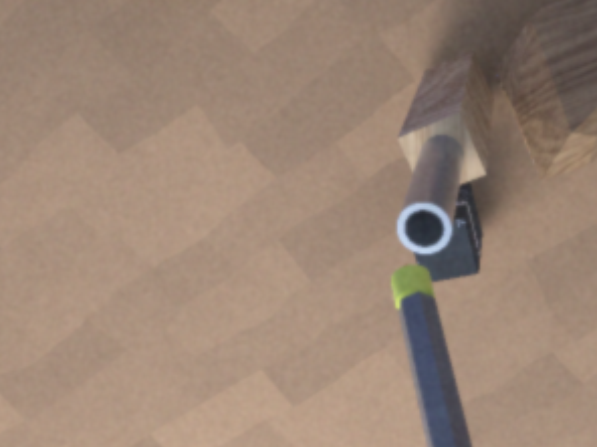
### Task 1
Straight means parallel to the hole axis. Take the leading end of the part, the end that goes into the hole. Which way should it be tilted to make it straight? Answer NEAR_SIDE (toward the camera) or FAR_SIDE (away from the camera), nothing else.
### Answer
FAR_SIDE
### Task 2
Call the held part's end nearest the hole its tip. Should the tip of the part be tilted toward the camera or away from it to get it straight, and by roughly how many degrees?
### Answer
Away from the camera, 18.3°
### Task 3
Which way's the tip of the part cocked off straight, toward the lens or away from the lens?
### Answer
Toward
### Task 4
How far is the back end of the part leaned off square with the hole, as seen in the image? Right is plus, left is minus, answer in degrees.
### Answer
19.9°
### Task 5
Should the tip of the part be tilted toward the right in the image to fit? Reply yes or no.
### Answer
yes
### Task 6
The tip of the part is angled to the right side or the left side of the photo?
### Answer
It is angled to the left side.
